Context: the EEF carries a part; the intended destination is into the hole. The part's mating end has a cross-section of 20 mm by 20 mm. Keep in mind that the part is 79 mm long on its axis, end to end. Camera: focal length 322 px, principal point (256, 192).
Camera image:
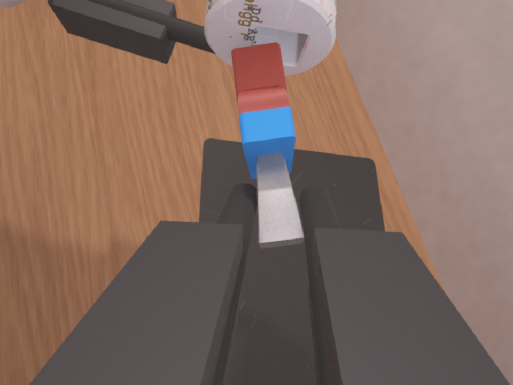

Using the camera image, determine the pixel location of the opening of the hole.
(277, 48)

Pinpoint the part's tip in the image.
(256, 60)

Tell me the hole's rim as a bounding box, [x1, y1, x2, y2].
[251, 27, 308, 66]

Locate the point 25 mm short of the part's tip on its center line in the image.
(263, 112)

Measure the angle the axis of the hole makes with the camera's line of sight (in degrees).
55

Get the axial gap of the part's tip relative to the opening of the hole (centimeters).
0.45

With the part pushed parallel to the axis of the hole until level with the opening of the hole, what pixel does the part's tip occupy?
(257, 51)

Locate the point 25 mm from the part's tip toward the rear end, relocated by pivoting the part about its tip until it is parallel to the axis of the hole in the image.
(251, 113)

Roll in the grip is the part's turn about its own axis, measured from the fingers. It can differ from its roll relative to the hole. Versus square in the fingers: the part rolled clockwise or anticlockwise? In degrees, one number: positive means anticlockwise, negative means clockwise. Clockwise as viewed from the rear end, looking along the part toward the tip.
0

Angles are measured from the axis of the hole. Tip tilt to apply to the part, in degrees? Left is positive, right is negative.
-11°

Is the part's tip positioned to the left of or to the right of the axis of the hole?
left

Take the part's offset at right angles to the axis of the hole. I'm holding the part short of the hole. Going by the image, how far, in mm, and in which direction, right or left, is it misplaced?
8.7 mm, left

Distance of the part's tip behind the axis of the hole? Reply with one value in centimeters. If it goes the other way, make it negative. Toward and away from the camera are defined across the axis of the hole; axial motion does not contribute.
0.30

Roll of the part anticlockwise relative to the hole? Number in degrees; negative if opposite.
11

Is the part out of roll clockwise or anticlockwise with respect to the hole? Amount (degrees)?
11° anticlockwise

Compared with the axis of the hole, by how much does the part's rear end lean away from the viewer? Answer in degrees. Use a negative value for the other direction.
-3

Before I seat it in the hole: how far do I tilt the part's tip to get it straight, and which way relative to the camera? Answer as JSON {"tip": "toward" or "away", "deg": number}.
{"tip": "toward", "deg": 3}
